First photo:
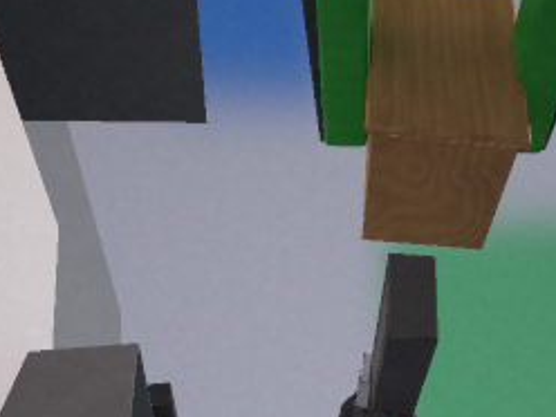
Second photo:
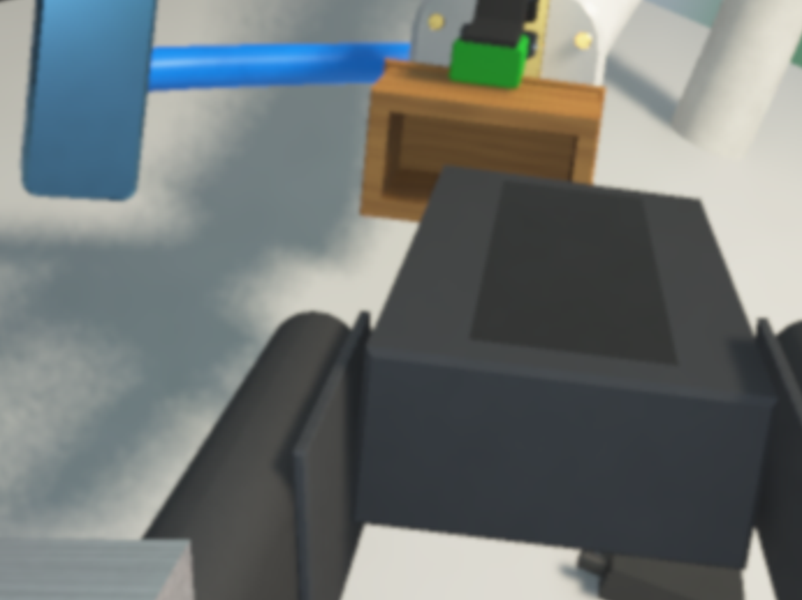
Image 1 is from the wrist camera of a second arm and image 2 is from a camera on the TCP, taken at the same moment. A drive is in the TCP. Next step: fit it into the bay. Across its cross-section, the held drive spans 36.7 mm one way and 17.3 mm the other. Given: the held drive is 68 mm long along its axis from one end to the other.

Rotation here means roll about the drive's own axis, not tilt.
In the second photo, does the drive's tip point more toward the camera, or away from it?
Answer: away
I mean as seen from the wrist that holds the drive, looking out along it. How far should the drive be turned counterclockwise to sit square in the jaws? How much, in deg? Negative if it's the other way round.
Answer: 7
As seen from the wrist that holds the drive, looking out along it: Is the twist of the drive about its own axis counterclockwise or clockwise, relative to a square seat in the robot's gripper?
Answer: clockwise
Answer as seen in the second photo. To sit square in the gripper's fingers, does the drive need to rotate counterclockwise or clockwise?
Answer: counterclockwise
